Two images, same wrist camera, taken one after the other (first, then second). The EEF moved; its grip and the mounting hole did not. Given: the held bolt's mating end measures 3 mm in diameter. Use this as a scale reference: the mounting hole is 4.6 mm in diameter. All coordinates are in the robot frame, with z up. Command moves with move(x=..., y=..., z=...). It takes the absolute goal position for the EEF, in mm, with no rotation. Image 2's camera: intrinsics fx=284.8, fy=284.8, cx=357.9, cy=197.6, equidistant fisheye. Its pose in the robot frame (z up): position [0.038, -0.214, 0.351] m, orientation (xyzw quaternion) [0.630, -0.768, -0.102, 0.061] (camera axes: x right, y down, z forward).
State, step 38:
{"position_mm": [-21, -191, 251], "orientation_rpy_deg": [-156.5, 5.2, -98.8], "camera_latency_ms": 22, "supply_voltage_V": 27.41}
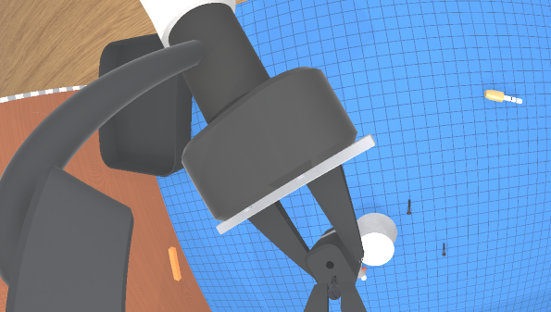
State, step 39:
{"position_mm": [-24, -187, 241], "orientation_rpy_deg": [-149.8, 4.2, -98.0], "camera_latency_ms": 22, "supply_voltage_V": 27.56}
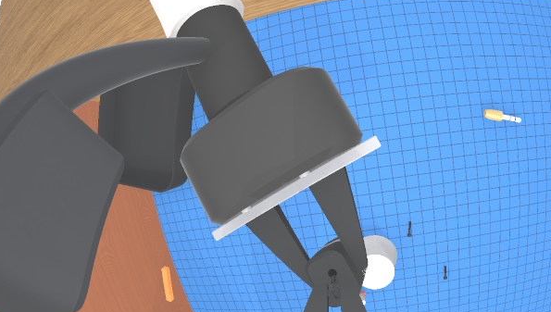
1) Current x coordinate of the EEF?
-24 mm
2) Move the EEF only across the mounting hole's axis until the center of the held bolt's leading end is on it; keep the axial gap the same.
move(x=-22, y=-186, z=241)
